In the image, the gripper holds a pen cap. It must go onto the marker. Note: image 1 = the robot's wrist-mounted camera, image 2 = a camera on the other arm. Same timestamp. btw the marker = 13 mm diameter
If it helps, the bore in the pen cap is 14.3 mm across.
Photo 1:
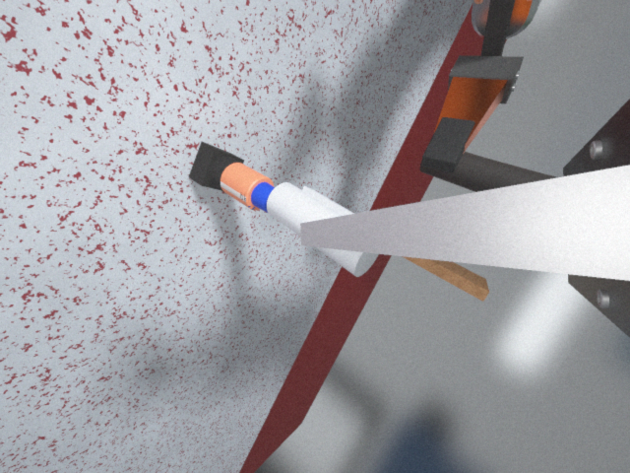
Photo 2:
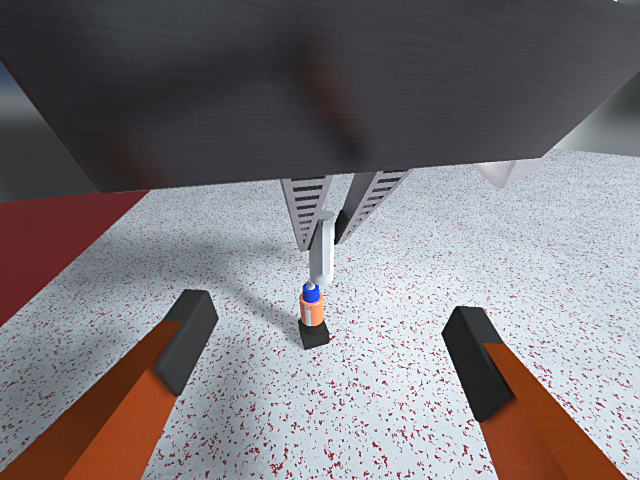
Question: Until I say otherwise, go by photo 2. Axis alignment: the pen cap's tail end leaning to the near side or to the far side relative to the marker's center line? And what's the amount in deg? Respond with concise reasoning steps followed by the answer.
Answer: If it were straight, the pen cap would be seen about 52° from end-on
It's seen about 55° from end-on
Its tail end leans 55 - 52 = 3° to the far side, so its leading end points to the near side
Answer: 3 deg to the far side

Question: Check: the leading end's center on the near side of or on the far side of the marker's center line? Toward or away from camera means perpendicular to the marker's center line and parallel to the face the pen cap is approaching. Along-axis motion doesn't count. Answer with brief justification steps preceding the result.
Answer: Photo 2: leading end at x=321, y=278, marker at x=310, y=280
Photo 1: leading end at x=281, y=199, marker at x=283, y=207
Let g be the gap along the axis, d the offset away from photo 2's camera, and s the offset to the right in photo 2
s ≈ 7.7 mm
In photo 2 it looks 0.5 mm out along the axis: 0.79 g + 0.62 d - 0.02 s = 0.5
In photo 1 it looks -2.5 mm across the axis (down is positive): 1.0 d - 0.06 s = -2.5
Solving: g = 2.4 mm, d = -2.0 mm
Answer: Near side
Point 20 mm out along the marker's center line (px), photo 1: x=316, y=227
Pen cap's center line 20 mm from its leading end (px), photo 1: x=314, y=221
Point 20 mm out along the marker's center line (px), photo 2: x=308, y=255
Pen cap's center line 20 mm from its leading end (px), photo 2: x=321, y=253
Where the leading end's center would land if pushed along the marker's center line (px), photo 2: x=321, y=281
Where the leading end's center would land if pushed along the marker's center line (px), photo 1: x=277, y=197
